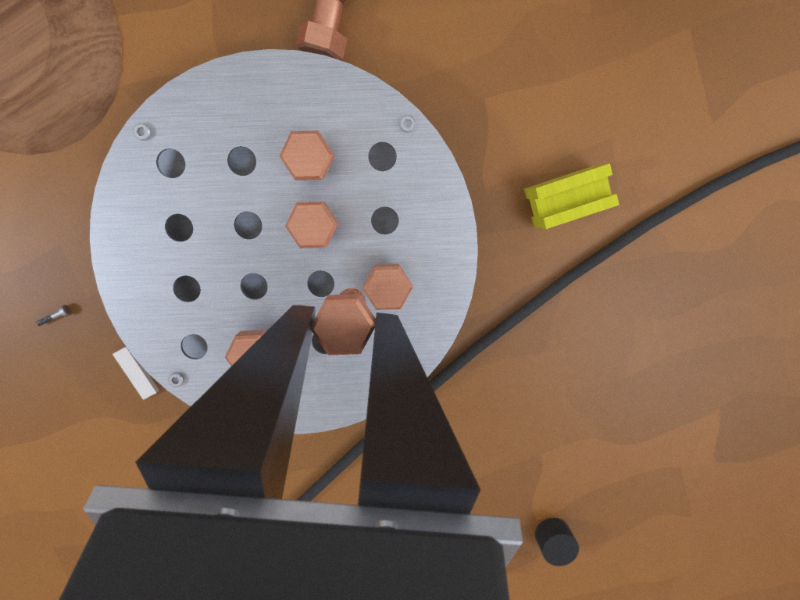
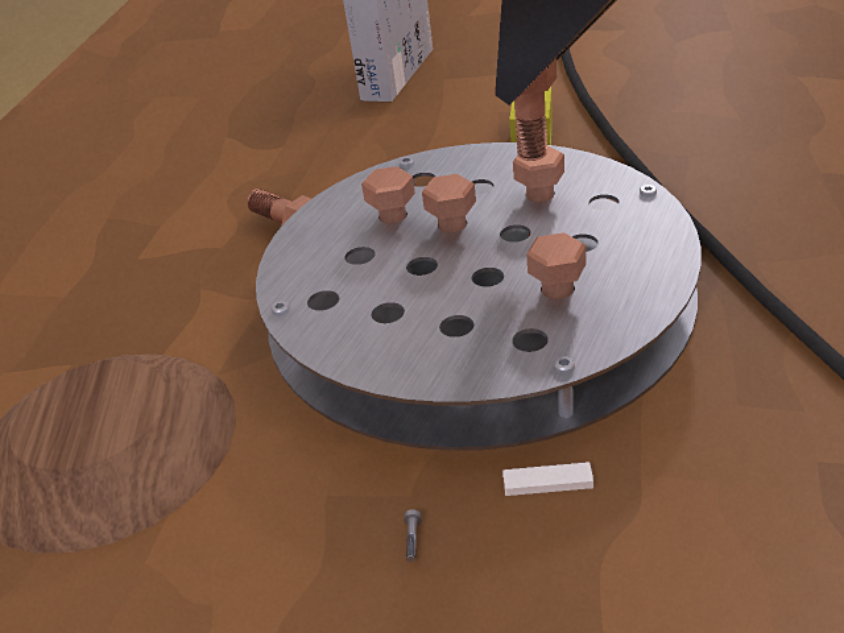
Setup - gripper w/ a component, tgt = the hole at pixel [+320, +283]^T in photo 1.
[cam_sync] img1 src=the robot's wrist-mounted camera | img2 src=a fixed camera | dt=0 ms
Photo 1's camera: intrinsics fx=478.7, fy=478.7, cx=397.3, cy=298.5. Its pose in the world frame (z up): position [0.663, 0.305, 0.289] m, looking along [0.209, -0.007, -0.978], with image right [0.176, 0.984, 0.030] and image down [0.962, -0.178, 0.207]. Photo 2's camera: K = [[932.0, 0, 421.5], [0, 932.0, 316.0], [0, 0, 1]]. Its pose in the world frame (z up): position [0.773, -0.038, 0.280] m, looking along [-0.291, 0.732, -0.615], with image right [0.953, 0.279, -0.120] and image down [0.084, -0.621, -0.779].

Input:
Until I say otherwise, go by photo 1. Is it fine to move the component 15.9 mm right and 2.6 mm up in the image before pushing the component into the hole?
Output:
Not yet. That move goes the wrong way. Move the component 15.9 mm left and 2.6 mm up in the image. Then slide it straight in.
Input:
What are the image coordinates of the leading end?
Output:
(351, 301)
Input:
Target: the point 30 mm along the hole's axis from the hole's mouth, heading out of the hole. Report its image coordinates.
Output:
(311, 297)
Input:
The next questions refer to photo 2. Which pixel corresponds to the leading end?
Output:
(532, 153)
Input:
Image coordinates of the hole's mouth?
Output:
(515, 233)
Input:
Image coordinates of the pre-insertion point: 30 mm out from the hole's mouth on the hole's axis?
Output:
(510, 168)
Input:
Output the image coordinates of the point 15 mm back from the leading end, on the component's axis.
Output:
(530, 119)
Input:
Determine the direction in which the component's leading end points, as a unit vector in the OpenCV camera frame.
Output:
[0.12, 0.77, 0.62]
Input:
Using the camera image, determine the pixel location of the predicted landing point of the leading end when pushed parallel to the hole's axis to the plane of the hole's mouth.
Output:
(535, 213)
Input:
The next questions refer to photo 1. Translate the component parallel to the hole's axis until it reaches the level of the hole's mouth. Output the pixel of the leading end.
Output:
(355, 289)
